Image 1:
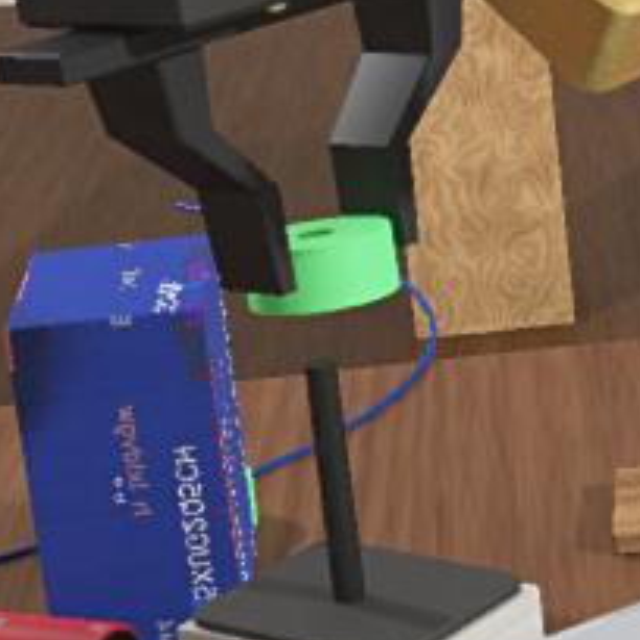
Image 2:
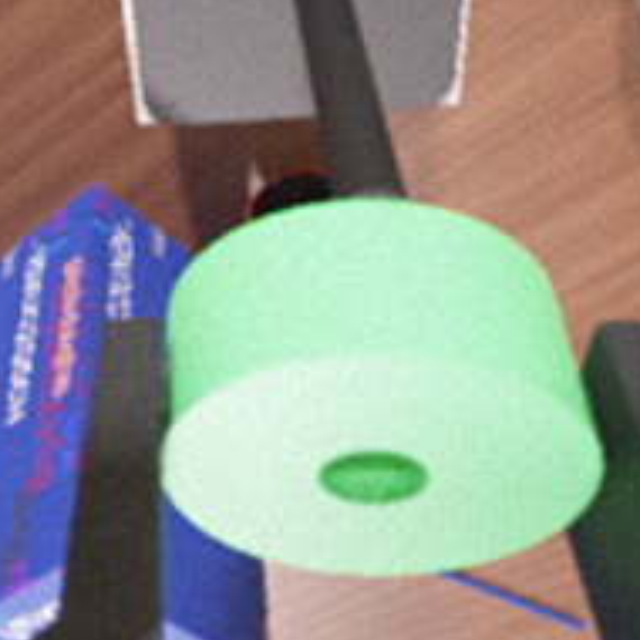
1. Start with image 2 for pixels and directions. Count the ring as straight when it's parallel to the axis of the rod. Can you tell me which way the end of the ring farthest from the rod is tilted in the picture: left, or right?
Left
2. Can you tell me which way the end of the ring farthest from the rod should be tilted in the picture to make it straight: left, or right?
Right
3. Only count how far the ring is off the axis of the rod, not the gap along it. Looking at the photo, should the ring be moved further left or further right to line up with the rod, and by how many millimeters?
Further right, 3.5 mm
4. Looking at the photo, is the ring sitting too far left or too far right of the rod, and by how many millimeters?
Too far left, 3.5 mm
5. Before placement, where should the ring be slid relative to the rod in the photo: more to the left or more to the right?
It should be slid more to the right.
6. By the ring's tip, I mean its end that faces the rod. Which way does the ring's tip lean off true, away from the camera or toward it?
Toward
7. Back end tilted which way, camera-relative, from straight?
Away from the camera.
